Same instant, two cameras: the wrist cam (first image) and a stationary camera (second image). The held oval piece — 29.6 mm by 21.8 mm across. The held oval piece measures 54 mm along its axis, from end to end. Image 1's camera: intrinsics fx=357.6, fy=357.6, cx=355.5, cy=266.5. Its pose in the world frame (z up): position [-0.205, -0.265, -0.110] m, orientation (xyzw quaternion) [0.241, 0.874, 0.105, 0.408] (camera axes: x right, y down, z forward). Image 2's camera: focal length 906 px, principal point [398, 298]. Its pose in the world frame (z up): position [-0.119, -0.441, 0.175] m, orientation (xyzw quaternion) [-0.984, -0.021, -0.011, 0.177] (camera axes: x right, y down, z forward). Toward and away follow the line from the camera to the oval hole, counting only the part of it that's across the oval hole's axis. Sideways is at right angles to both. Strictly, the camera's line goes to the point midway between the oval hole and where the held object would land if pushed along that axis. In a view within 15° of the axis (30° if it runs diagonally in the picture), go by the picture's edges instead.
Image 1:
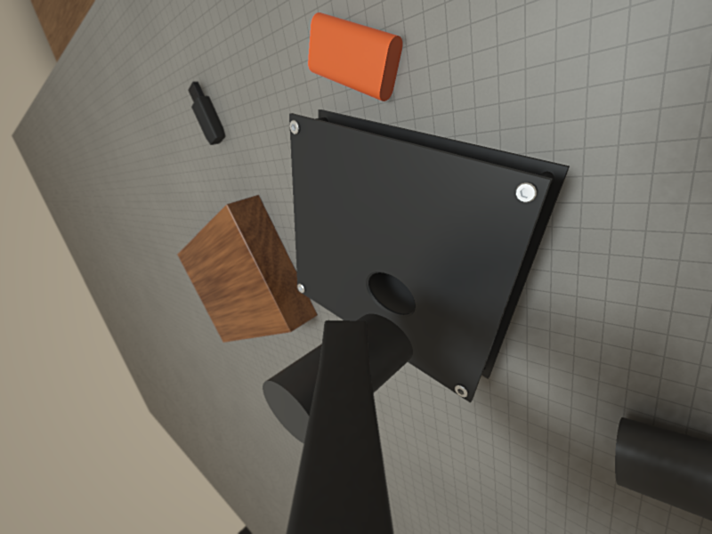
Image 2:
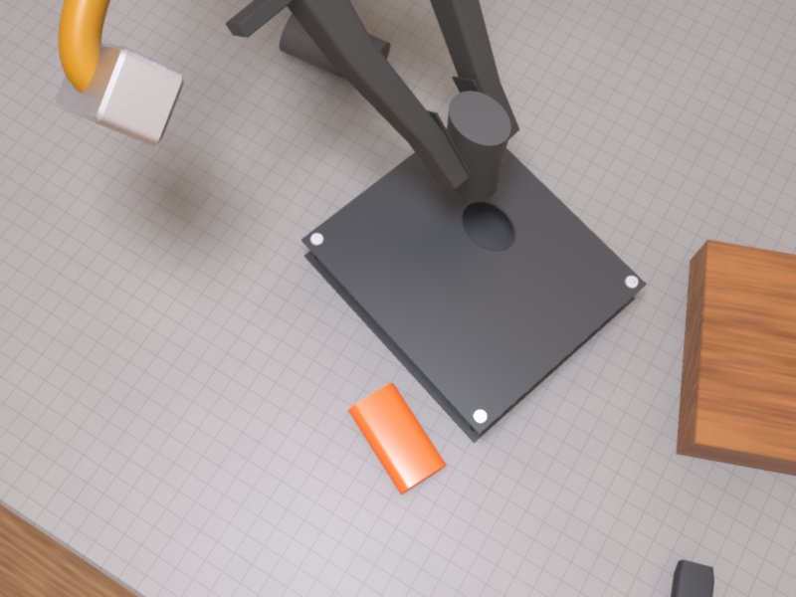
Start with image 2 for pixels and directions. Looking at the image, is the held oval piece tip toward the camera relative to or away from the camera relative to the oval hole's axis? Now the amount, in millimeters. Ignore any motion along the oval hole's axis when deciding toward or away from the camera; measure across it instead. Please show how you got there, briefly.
Image 2: tip at [470, 175], oval hole at [488, 224]
Image 1: tip at [384, 338], oval hole at [389, 294]
Let g be the gap along the axis, d the offset away from image 2's camera, and s the offset to the right in image 2
s ≈ -14.6 mm
In image 2 it looks 20.1 mm out along the axis: 0.44 g + 0.9 d + 0.03 s = 20.1
In image 1 it looks 12.9 mm out along the axis: 0.74 g + 0.23 d + 0.63 s = 12.9
Solving: g = 26.8 mm, d = 9.7 mm
So: Away, 9.7 mm
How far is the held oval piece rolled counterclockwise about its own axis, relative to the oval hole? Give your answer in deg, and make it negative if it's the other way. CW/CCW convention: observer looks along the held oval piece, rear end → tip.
+3
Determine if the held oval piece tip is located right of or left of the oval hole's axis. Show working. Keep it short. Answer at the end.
Tip at [470, 175], oval hole at [488, 224]
Gap along the axis ≈ 26.7 mm
Pushed straight in, it lands at [464, 200]
Its miss has a component of 29.1 px left
Scale that way ≈ 1.99 px/mm
Offset = 29.1 / 1.99 = 14.6 mm
So: Left
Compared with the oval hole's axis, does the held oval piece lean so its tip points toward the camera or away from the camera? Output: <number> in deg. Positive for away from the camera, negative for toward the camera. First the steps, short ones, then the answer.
Tip at [470, 175]
50 mm back along its center line: [479, 122]
If it were straight, that would be at [482, 119]
The difference has a component of 3.8 px toward the camera
At about 2.04 px/mm, that's 3.8 / 2.04 = 1.9 mm
Its rear end leans asin(1.9 / 50) = 2° that way, so its tip points away from the camera
So: +2
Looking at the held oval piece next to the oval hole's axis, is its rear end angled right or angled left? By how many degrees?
Left, 1°
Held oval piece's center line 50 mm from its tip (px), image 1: [297, 406]
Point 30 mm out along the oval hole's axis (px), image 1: [350, 322]
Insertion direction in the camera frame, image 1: [0.66, -0.38, 0.64]
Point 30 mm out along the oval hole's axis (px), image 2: [496, 197]
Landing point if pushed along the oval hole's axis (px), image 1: [418, 310]
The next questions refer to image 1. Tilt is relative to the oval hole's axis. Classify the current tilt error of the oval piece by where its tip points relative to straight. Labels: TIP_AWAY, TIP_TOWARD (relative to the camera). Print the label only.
TIP_AWAY
